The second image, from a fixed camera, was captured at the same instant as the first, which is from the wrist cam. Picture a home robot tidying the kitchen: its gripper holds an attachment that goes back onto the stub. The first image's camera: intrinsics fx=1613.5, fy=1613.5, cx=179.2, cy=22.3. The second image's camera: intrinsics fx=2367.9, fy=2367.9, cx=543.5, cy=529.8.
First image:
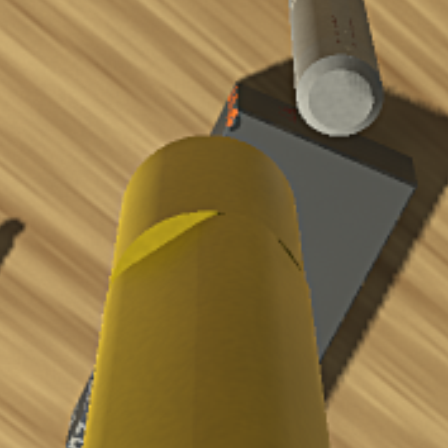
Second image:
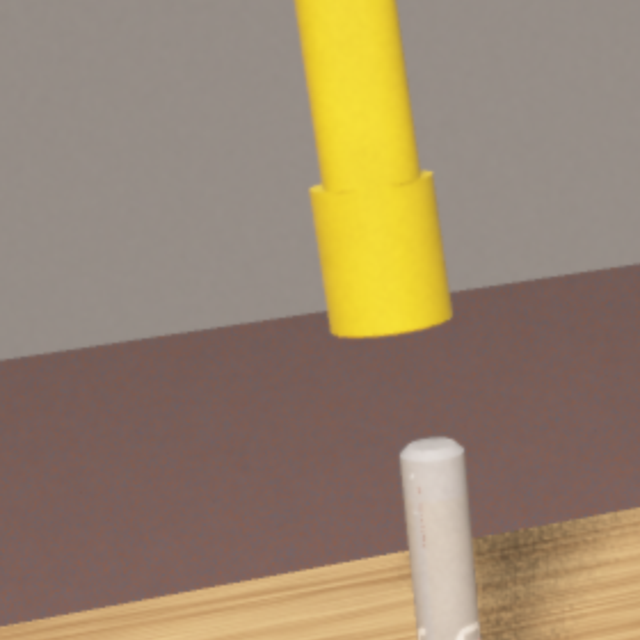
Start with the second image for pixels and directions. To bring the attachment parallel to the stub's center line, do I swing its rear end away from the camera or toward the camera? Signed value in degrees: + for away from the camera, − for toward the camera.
-3

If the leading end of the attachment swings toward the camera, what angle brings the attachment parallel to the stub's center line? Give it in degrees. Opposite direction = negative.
-3

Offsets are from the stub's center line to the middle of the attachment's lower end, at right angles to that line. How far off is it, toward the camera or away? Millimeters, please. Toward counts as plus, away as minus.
+14.4 mm

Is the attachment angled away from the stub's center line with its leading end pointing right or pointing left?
right

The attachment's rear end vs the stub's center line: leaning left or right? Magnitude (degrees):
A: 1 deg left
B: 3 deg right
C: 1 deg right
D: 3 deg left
D
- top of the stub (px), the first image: [340, 99]
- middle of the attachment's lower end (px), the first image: [208, 216]
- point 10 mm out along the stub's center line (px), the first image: [345, 134]
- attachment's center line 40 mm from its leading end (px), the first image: [206, 410]
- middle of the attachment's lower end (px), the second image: [392, 325]
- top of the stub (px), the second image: [431, 444]
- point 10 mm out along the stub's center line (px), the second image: [425, 381]
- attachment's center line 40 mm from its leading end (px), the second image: [351, 46]
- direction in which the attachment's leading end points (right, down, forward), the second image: [0.13, 0.96, 0.25]
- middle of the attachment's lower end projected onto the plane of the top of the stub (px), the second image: [406, 472]
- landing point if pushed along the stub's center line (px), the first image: [213, 131]

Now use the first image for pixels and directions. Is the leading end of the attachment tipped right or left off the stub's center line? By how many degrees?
left, 1 deg

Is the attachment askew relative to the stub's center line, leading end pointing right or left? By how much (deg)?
left, 1 deg
